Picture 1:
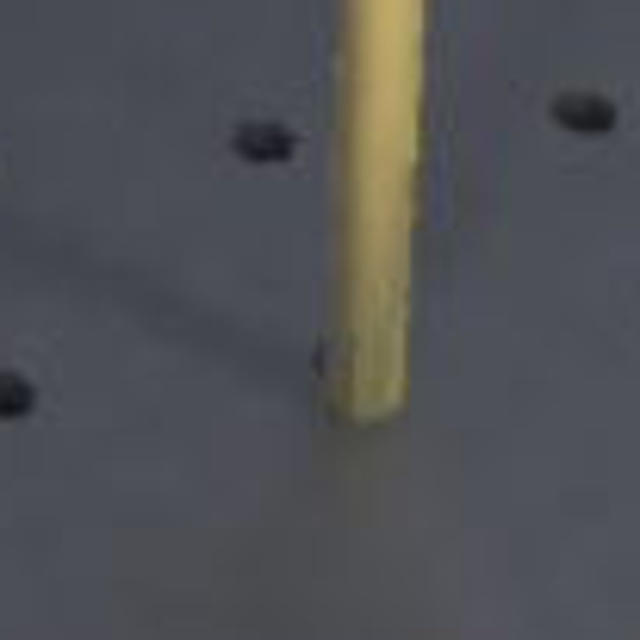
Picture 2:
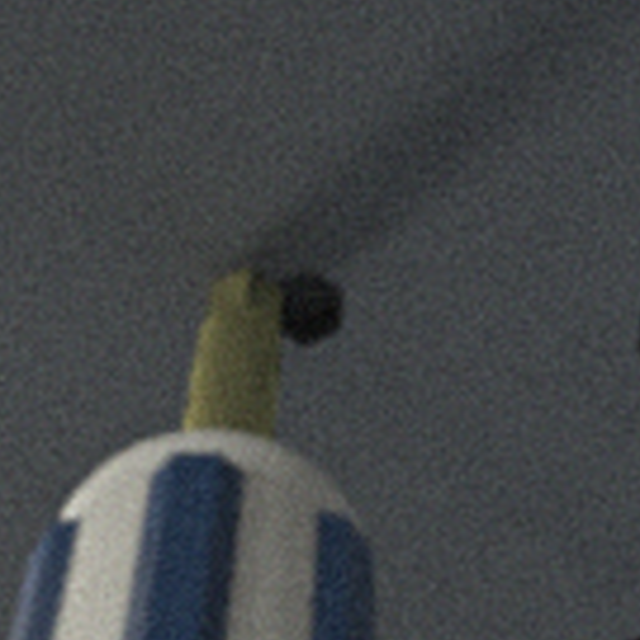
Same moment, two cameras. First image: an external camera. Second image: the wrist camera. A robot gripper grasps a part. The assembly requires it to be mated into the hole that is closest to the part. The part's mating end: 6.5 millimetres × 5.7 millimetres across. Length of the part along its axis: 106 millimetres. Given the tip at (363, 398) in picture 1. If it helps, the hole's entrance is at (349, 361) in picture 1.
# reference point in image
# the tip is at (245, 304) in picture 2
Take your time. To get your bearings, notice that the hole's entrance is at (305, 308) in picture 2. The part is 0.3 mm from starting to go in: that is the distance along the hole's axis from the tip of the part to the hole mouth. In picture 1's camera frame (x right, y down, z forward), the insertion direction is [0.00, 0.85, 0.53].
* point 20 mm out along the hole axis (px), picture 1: (369, 181)
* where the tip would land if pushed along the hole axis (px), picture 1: (363, 400)
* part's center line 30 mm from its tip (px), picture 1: (375, 122)

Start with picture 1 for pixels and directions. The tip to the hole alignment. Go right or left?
left

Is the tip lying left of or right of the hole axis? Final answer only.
right
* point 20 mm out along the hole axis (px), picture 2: (297, 403)
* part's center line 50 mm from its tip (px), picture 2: (216, 530)
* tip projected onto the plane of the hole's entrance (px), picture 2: (245, 303)

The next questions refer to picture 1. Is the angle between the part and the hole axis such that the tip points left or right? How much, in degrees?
right, 3°

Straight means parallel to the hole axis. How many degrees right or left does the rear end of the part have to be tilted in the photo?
3° right.

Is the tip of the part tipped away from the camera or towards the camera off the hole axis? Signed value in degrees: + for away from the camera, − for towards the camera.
1

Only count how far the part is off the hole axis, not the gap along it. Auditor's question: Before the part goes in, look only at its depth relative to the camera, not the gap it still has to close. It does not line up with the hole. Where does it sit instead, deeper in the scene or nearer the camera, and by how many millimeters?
Nearer the camera, 4.6 mm
